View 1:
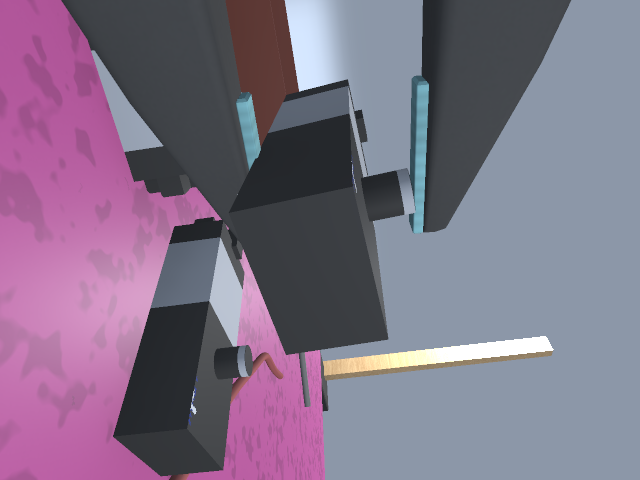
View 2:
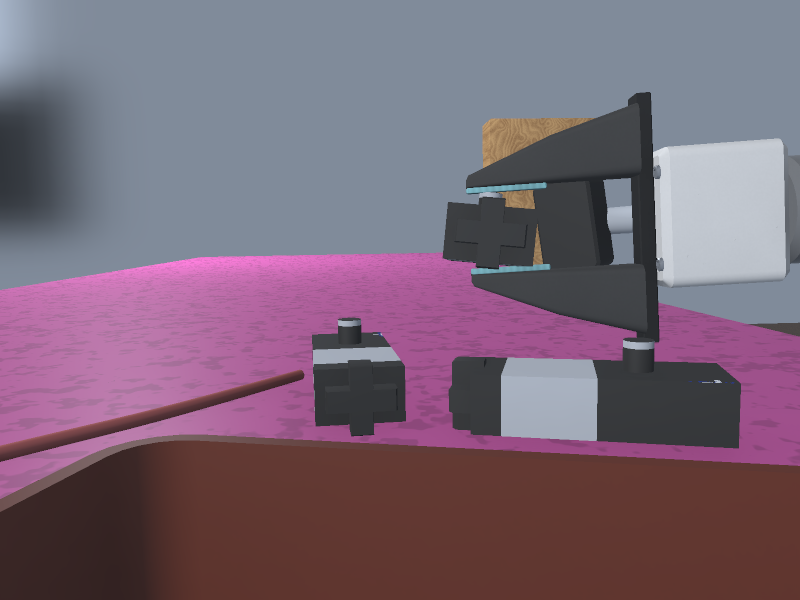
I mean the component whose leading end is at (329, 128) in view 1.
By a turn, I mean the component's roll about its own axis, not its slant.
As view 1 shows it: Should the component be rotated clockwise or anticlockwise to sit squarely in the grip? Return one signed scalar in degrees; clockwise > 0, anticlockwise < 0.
+9
